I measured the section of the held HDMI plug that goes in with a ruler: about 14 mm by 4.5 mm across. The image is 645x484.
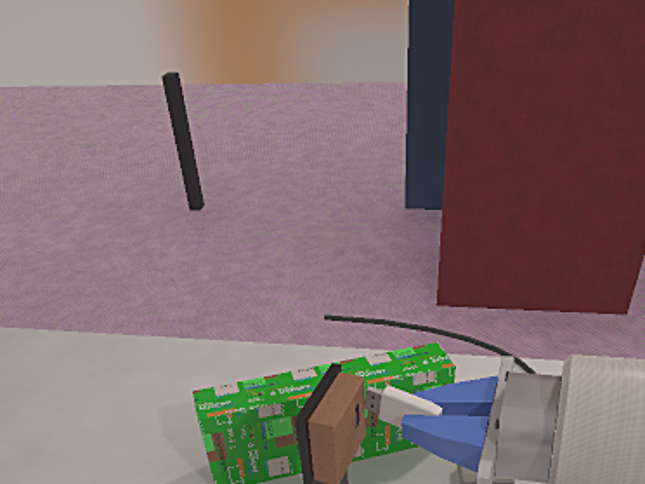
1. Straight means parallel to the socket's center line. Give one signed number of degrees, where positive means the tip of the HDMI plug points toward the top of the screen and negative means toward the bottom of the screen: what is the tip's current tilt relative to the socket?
10
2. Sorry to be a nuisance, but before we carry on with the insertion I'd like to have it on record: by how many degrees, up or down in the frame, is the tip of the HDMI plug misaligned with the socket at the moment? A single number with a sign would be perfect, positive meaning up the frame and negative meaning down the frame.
+10°
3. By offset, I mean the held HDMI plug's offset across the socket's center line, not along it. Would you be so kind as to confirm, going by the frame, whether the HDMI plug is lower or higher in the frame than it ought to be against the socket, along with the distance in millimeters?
Higher, 10.5 mm
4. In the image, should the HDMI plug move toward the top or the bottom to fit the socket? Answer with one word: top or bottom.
bottom
